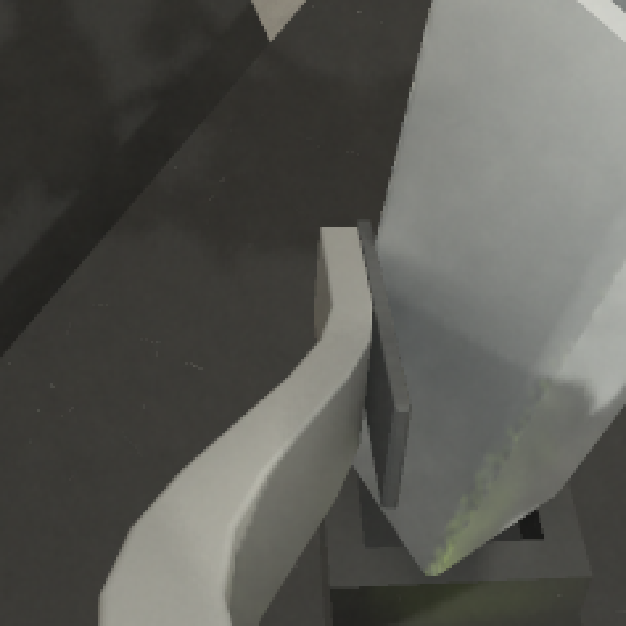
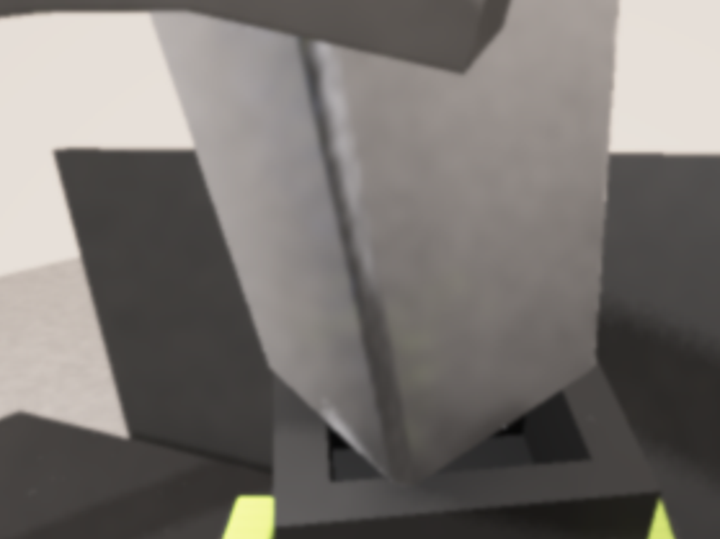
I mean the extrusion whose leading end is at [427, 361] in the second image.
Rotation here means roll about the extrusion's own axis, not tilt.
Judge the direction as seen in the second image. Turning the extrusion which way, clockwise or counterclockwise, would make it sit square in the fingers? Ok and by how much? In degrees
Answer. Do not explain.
Clockwise, 29.9°
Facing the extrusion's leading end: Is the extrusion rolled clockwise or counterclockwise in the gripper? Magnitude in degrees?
Clockwise, 29.9°
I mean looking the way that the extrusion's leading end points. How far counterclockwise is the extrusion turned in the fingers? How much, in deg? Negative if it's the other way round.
+29.9
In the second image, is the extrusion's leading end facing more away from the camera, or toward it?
Away
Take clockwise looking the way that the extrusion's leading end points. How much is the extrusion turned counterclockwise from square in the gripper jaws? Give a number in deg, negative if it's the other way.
+29.9
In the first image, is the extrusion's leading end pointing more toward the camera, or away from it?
Away
